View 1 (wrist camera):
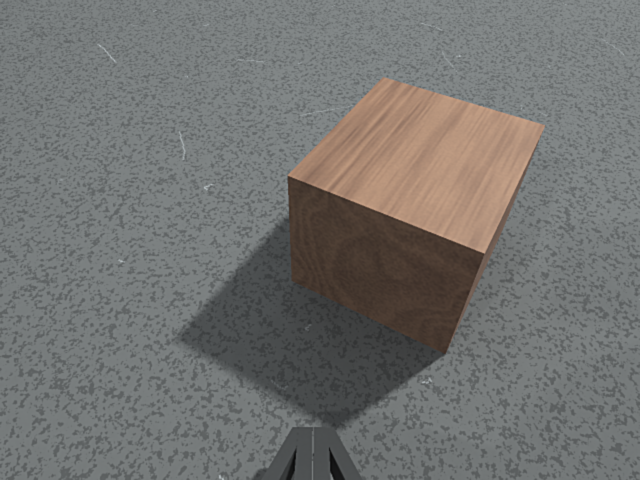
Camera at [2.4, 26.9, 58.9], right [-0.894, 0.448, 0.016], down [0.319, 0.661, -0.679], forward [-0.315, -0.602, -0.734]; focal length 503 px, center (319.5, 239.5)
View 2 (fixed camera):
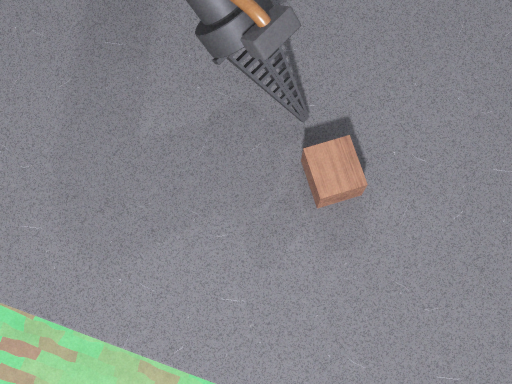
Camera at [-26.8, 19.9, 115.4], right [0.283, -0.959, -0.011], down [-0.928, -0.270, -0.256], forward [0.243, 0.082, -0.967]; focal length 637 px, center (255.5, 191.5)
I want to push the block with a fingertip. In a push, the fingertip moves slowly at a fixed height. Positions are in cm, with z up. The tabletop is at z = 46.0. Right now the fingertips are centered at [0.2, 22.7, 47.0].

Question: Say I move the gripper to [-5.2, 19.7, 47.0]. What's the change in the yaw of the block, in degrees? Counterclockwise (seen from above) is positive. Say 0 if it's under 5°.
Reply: 20
